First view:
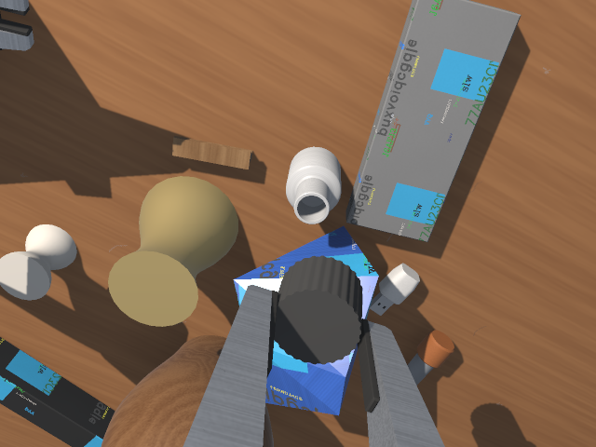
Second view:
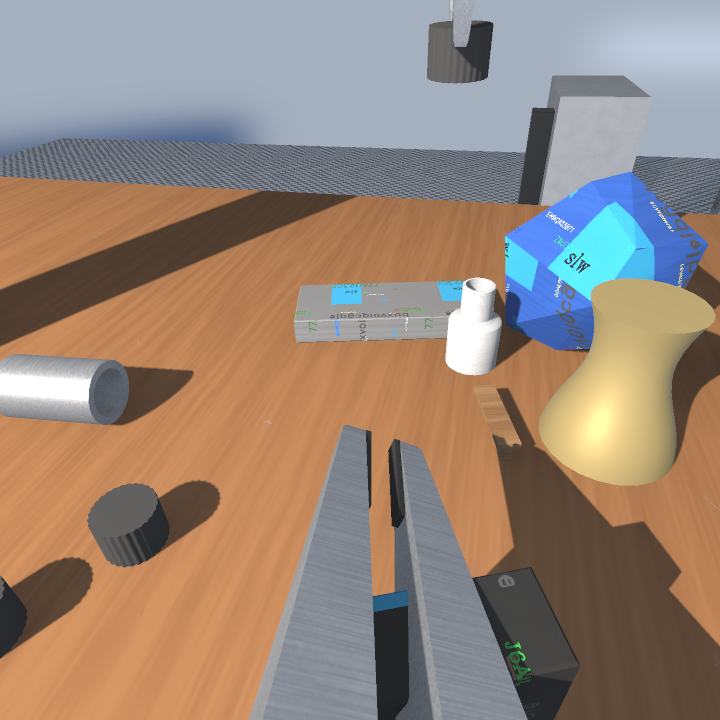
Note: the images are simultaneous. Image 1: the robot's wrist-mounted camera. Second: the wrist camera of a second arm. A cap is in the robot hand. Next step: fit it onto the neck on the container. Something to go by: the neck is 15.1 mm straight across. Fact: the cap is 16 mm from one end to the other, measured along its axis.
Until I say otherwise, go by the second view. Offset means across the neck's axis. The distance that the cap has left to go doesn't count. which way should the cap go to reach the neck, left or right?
right
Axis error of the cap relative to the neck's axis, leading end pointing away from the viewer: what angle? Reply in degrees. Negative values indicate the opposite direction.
4
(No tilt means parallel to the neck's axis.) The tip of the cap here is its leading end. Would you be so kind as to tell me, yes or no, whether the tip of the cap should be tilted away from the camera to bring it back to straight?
No
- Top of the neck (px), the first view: (311, 208)
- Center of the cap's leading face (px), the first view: (321, 291)
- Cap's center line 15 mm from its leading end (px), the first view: (315, 325)
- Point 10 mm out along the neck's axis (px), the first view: (310, 219)
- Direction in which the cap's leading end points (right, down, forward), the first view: [0.13, -0.43, 0.89]
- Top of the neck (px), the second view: (479, 284)
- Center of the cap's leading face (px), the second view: (457, 76)
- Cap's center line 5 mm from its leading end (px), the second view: (458, 61)
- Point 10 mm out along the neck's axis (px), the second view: (482, 264)
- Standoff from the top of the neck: 84.3 mm
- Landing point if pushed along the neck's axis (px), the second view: (441, 284)
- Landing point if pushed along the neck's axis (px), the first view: (326, 173)
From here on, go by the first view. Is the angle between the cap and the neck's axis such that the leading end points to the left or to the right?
Right
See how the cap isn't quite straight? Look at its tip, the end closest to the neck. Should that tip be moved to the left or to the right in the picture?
Left
